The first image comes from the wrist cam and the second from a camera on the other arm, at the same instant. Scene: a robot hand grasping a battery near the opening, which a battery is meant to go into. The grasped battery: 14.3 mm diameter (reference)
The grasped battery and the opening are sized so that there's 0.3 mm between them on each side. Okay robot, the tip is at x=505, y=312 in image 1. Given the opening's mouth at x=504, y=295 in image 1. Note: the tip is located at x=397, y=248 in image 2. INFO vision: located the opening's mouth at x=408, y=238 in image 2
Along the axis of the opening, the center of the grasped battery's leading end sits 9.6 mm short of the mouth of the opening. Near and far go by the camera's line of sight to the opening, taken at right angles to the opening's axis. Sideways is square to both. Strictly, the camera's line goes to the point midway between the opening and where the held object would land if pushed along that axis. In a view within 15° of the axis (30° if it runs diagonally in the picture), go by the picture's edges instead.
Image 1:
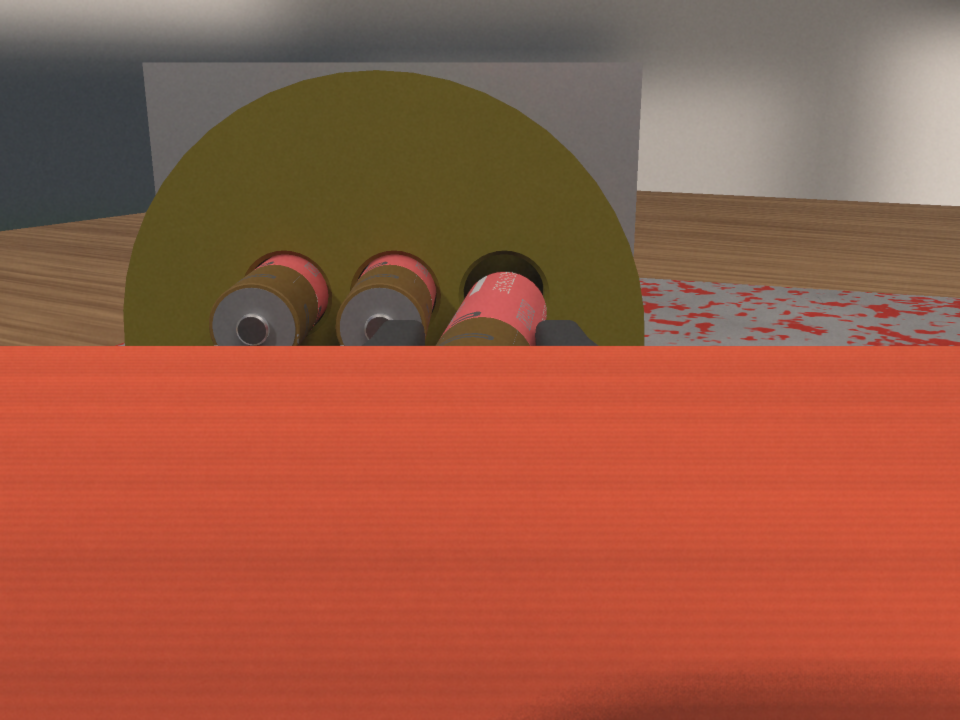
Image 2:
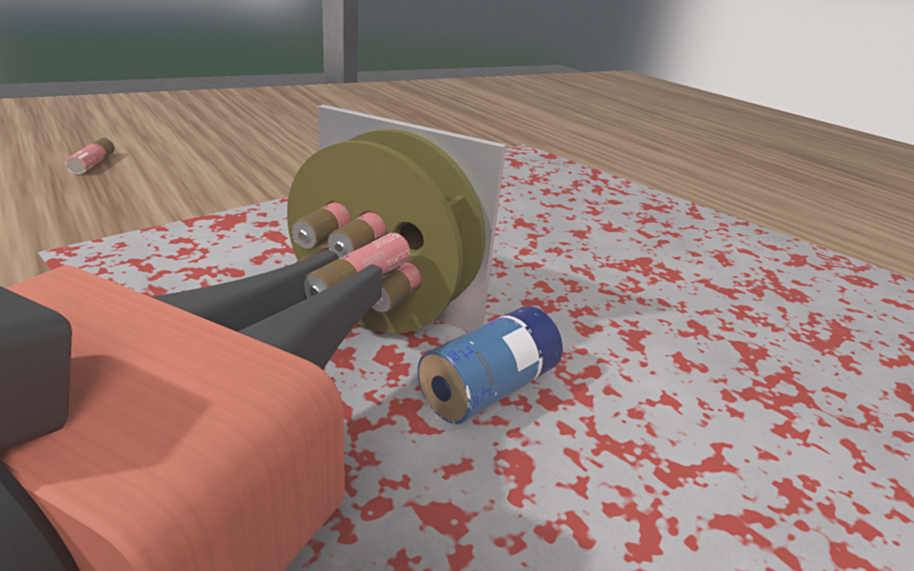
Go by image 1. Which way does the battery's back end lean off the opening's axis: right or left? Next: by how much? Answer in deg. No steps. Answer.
6.6° left

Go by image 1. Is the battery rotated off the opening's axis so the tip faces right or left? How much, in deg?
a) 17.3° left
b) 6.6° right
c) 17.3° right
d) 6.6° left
b

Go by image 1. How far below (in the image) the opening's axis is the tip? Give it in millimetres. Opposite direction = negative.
+0.9
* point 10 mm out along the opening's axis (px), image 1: x=505, y=308
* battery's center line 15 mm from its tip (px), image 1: x=496, y=334
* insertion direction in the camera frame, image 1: [0.00, -0.28, 0.96]
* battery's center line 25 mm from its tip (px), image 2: x=359, y=267
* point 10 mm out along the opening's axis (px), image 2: x=396, y=246
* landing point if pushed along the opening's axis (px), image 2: x=408, y=240
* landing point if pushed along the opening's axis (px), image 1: x=503, y=300

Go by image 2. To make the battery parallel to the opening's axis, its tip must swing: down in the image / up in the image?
up
